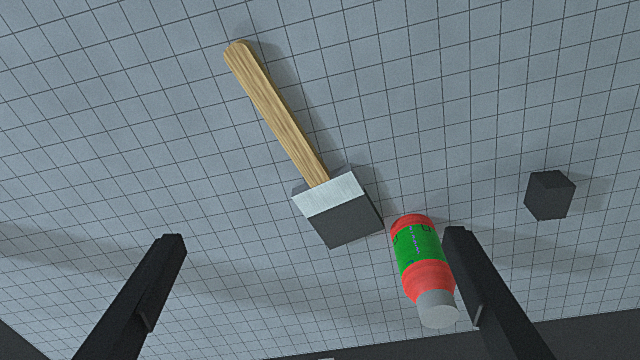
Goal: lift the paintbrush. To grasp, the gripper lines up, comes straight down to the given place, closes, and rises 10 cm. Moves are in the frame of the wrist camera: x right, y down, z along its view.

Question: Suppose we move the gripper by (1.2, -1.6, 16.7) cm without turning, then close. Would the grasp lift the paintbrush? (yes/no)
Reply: no

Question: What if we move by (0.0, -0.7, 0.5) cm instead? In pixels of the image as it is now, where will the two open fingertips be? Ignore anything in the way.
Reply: (191, 220) and (437, 213)

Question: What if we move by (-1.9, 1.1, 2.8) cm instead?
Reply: (164, 257) and (369, 252)
